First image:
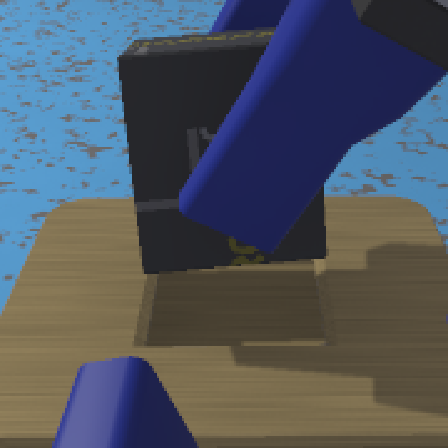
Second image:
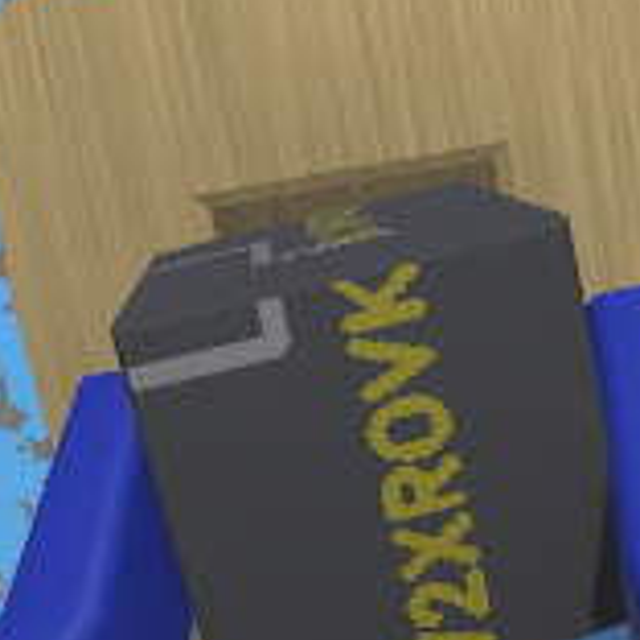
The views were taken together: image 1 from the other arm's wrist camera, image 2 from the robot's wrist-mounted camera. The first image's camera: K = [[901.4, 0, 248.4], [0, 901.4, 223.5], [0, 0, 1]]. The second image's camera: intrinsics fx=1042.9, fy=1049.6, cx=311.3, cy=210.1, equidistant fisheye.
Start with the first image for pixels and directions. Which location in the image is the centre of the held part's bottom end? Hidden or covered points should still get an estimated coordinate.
(233, 239)

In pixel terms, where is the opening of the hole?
(236, 294)

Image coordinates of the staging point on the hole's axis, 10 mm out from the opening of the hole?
(235, 249)

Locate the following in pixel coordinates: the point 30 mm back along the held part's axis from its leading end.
(219, 82)

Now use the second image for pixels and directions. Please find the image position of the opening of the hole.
(374, 325)

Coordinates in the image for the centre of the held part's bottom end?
(343, 365)

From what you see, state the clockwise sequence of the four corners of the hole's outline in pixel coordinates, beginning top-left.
(207, 210), (494, 161), (533, 433), (264, 473)

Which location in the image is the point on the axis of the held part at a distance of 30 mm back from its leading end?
(380, 459)

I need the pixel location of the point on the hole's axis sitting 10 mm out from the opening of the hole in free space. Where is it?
(372, 353)

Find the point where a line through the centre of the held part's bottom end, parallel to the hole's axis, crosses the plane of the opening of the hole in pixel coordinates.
(349, 326)

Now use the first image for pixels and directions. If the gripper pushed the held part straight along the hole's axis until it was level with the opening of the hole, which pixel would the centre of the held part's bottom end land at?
(234, 301)

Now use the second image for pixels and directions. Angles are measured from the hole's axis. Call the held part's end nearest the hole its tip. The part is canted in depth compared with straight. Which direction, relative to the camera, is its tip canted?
Away from the camera

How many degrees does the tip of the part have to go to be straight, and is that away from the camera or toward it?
7°, toward the camera

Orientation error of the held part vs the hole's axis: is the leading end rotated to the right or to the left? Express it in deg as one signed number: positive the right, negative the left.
-8

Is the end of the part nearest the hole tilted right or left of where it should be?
left

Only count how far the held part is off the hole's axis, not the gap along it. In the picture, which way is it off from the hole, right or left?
left

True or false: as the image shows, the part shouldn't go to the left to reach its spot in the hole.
True

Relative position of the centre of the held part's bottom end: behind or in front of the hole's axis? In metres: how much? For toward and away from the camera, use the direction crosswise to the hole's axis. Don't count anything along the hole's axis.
behind, 0.0005 m

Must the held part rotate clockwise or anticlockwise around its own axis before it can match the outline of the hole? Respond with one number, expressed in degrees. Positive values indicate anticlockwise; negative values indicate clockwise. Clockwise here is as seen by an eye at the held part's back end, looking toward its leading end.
-3

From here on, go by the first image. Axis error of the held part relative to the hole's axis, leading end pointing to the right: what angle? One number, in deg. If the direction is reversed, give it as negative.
4

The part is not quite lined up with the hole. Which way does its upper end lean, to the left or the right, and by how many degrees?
To the left, 4°
